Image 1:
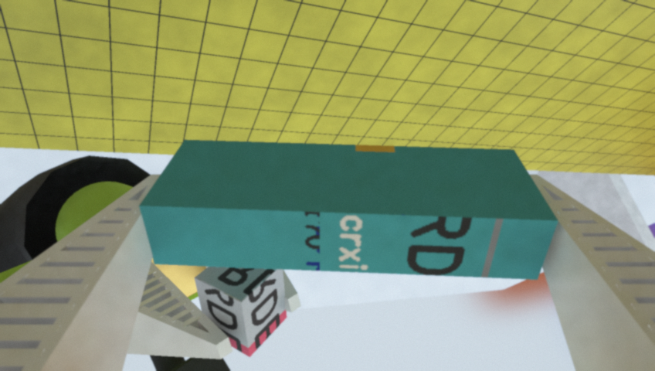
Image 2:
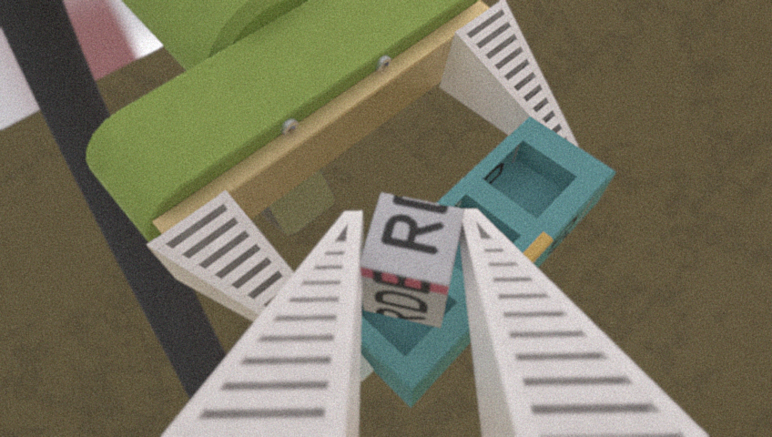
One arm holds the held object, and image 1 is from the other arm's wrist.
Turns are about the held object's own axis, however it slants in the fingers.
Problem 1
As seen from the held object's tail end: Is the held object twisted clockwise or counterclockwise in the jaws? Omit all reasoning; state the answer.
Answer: Clockwise

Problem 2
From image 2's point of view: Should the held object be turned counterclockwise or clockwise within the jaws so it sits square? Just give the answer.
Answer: Counterclockwise
